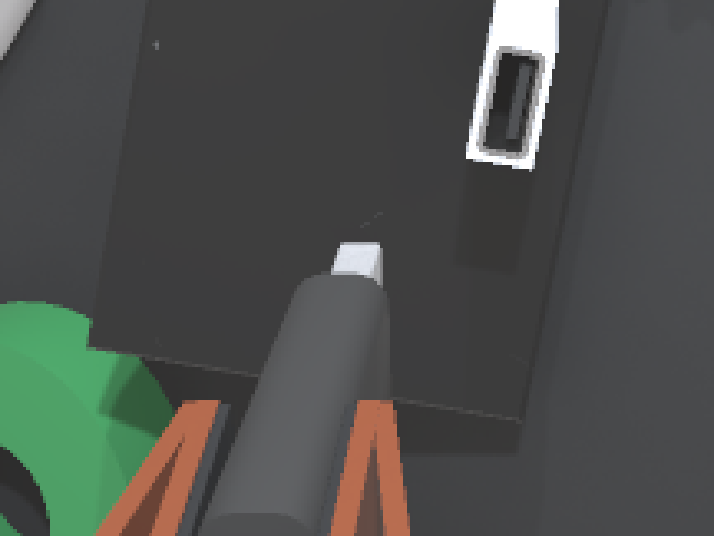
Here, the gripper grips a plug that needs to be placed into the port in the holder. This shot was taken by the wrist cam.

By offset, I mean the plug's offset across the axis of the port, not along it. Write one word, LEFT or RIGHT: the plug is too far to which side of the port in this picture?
LEFT
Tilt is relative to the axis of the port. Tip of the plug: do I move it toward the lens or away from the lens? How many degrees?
Away from the lens, 4°
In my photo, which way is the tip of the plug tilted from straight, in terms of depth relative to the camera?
Toward the camera
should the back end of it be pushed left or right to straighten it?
right
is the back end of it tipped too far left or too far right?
left
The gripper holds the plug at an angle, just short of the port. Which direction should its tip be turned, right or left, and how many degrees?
Left, 2 degrees
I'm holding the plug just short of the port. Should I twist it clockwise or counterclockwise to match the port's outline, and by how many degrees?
Clockwise, 12 degrees.
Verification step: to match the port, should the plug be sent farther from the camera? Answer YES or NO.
NO
